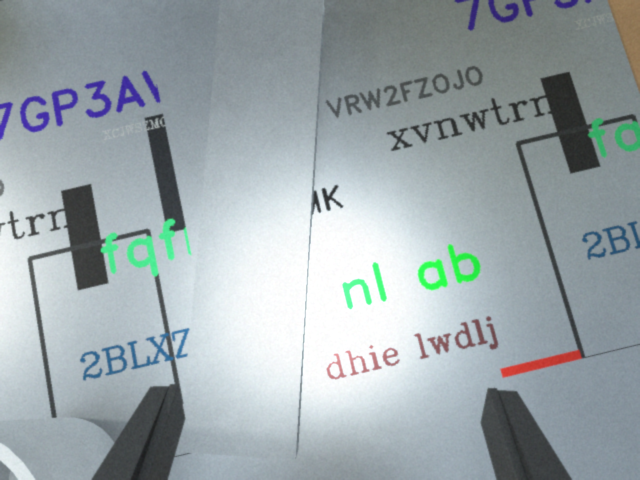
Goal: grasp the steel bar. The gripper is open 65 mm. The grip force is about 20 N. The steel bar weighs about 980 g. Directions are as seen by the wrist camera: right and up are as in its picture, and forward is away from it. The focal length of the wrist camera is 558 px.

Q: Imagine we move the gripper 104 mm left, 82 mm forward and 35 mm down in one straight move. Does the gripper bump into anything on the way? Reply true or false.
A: true

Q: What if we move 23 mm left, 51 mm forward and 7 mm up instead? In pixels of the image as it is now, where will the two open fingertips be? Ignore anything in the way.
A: [148, 329] and [359, 331]

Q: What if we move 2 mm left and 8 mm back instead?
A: [162, 411] and [484, 416]

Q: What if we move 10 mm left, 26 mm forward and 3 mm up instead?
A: [168, 362] and [416, 365]
